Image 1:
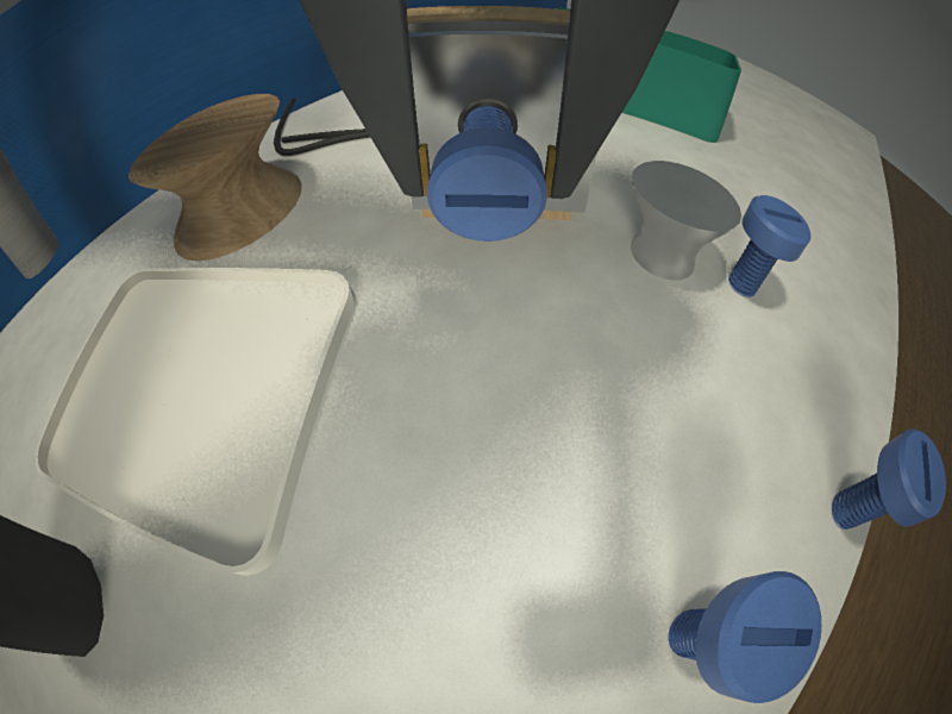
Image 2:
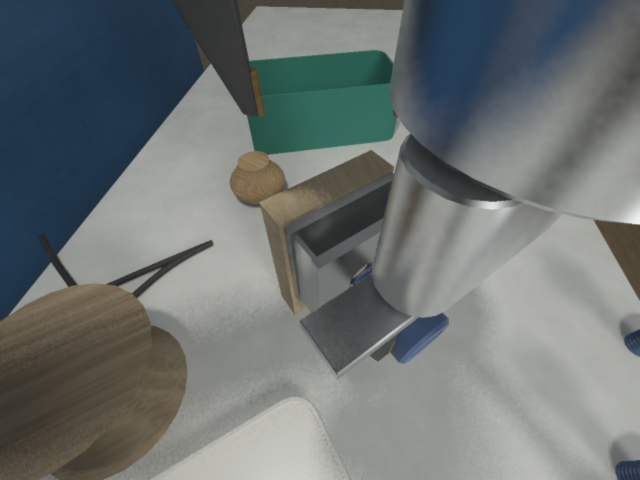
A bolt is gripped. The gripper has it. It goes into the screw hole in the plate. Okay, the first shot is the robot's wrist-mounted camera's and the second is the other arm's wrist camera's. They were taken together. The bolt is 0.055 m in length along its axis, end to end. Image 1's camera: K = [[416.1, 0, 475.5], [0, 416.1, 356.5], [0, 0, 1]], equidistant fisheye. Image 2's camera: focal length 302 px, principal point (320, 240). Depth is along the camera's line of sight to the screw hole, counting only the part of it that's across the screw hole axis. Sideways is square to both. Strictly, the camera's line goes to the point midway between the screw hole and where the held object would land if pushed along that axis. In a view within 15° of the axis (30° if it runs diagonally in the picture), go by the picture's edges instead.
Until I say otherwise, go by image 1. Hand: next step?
It's lined up and straight, so push it straight in.
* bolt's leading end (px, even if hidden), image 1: (487, 126)
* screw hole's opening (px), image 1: (487, 125)
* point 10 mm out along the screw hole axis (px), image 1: (487, 135)
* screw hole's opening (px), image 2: (364, 275)
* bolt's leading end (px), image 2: (364, 275)
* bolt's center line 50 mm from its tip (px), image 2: (420, 337)
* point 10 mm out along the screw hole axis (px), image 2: (374, 286)
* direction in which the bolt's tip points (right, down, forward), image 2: [-0.57, -0.65, 0.50]
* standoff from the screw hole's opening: 0.2 mm
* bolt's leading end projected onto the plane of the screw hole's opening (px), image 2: (363, 275)
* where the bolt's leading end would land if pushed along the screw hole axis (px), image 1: (487, 126)
